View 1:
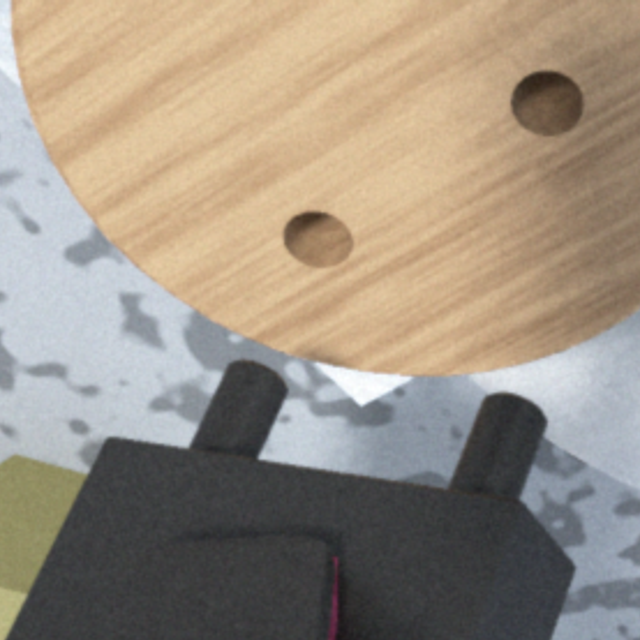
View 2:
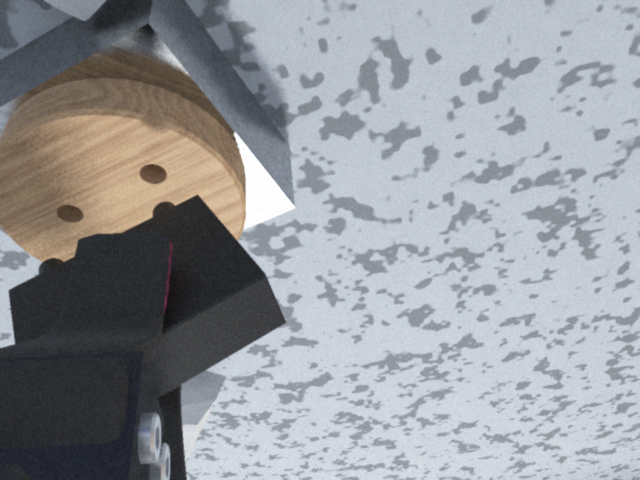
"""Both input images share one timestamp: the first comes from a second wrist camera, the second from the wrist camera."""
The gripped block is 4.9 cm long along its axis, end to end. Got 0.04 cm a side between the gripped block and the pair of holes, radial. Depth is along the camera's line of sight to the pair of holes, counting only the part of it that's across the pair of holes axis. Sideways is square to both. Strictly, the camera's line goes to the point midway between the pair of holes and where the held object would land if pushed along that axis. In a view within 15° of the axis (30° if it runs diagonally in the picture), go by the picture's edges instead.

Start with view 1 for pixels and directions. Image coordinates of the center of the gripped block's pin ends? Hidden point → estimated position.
[384, 389]
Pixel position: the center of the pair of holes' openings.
[429, 174]
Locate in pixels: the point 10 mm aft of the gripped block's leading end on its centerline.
[341, 488]
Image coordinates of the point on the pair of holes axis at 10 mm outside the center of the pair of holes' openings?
[425, 237]
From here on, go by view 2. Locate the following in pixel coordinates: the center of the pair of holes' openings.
[110, 194]
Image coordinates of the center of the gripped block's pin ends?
[109, 239]
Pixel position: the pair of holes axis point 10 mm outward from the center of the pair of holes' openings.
[105, 222]
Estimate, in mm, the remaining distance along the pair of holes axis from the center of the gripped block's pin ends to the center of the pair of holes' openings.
22.1 mm
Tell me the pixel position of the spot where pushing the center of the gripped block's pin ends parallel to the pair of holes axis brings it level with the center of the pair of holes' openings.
[122, 173]
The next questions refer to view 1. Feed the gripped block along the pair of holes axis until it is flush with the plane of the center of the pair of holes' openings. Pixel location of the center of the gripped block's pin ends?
[396, 239]
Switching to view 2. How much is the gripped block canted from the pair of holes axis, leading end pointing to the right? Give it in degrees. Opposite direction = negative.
-14
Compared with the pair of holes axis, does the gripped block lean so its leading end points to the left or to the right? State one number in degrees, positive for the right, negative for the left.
-14
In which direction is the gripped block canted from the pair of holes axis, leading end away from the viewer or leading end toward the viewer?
Away
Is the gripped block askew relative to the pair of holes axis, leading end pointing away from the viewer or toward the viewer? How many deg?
Away, 26°
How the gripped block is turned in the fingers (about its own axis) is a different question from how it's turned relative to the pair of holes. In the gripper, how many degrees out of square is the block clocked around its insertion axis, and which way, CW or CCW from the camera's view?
11° CCW
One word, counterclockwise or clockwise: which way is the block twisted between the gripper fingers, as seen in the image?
counterclockwise
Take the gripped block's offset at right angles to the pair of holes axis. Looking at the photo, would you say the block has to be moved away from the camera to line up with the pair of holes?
Yes
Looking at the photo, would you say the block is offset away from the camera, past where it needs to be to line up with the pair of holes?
No
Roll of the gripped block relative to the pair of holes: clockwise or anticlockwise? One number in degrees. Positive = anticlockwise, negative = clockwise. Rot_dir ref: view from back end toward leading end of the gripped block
-15
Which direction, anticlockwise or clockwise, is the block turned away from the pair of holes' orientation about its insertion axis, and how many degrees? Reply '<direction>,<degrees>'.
clockwise,15
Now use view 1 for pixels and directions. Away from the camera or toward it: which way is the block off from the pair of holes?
away
